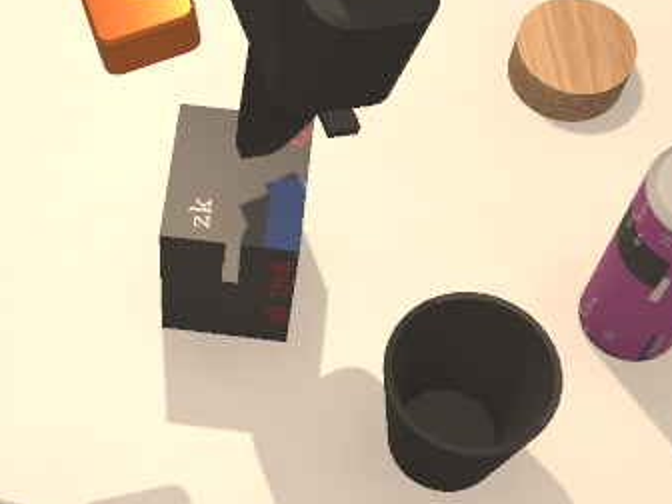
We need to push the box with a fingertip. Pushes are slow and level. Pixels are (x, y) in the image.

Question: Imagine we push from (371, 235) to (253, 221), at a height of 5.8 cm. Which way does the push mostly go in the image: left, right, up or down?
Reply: left

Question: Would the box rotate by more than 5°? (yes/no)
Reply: no
